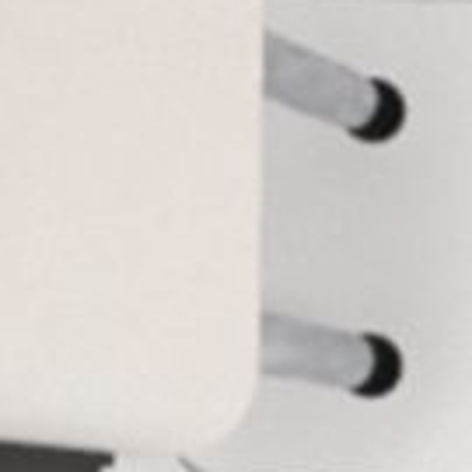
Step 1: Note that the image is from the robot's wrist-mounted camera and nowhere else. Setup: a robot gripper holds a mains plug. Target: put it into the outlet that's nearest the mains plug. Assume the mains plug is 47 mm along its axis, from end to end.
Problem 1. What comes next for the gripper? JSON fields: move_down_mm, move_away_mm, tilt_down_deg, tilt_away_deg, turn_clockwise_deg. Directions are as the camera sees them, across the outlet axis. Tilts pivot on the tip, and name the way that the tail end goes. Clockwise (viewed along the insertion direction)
{"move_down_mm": 0.0, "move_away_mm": 0.0, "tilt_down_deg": 0, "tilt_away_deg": 0, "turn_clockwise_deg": 0}

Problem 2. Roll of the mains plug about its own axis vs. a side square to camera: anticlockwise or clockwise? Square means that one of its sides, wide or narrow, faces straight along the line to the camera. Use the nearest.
Anticlockwise
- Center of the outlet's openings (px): [371, 238]
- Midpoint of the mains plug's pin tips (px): [348, 230]
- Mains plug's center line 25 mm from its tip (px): [39, 130]
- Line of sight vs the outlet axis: 36°
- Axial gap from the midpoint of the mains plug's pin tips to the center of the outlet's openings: 2.4 mm
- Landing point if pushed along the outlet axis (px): [371, 237]
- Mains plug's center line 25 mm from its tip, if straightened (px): [38, 133]
